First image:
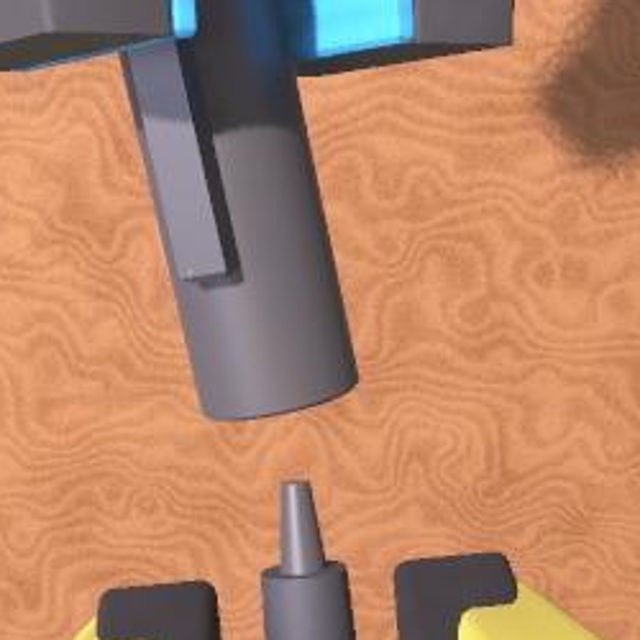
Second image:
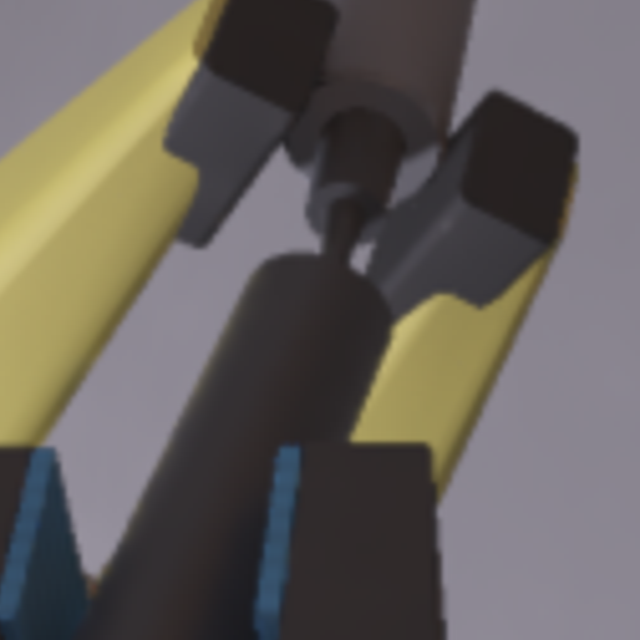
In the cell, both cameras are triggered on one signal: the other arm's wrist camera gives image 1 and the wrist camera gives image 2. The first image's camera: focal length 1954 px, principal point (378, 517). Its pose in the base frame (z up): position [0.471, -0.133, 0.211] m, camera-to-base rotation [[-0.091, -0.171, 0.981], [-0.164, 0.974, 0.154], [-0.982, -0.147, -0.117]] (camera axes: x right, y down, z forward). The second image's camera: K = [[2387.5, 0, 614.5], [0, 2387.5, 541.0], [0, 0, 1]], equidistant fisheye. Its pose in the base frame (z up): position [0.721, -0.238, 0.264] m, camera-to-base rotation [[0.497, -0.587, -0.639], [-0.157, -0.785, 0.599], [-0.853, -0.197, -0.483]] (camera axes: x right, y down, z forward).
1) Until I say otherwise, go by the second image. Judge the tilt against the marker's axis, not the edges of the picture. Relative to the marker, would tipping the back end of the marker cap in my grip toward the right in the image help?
Yes

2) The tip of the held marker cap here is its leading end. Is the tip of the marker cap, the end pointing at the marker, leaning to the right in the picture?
Yes

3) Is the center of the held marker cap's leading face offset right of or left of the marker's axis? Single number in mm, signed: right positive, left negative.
-0.2

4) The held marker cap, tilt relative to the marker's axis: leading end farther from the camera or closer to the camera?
Closer

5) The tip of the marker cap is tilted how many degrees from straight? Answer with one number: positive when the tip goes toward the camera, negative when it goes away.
+2°

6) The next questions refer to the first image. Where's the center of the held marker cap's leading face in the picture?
(281, 399)

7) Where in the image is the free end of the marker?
(295, 482)

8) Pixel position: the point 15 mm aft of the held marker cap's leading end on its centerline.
(235, 192)

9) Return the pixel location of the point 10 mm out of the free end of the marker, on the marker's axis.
(281, 343)

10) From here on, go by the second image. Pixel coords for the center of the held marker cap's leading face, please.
(319, 311)

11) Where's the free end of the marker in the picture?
(332, 268)

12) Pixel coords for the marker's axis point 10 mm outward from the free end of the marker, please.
(312, 355)

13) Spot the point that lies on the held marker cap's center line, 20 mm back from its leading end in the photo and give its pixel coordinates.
(233, 499)

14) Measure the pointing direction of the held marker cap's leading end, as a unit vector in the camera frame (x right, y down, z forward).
[0.20, -0.70, 0.69]

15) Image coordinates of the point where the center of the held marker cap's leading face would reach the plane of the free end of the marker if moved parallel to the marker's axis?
(331, 260)

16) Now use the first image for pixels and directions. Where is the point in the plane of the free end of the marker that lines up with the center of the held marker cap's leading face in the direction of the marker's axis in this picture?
(289, 481)

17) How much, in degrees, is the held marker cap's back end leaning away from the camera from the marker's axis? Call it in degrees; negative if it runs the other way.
-5

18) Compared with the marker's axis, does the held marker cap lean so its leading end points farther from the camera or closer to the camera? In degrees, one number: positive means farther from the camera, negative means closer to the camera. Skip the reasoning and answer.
5

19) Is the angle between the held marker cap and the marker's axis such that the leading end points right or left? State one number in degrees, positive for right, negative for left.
7

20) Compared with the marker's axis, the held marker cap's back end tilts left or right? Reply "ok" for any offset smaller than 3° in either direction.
Left
